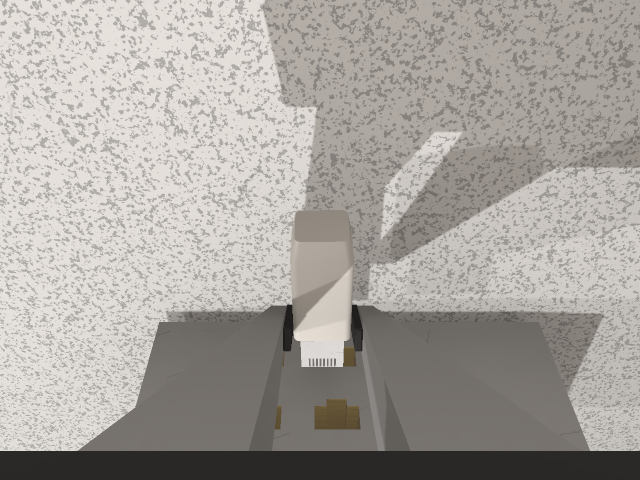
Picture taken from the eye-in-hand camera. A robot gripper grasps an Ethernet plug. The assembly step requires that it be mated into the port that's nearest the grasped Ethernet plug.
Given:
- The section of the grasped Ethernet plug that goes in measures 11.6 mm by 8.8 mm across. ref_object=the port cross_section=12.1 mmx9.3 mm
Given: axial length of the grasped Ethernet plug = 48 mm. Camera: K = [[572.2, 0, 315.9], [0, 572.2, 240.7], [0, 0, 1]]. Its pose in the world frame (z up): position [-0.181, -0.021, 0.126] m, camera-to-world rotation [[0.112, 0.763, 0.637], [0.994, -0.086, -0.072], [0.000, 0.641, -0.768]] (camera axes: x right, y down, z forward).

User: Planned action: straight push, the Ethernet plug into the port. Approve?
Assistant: No. Shift the Ethernet plug 3.8 mm right and 5.0 mm to the far side. Then slide it straight in.

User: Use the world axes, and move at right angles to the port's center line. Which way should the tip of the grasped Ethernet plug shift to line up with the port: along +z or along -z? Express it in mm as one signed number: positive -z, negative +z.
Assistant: 4.8

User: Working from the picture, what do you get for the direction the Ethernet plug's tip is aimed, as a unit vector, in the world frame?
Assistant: [0.99, -0.10, 0.00]

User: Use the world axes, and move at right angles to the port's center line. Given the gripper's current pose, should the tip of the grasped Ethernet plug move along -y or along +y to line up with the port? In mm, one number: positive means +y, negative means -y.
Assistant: 3.9
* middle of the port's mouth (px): (335,356)
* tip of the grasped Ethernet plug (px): (322,358)
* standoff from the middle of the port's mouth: 5.3 mm
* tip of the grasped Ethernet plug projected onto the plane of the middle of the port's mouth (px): (322,369)
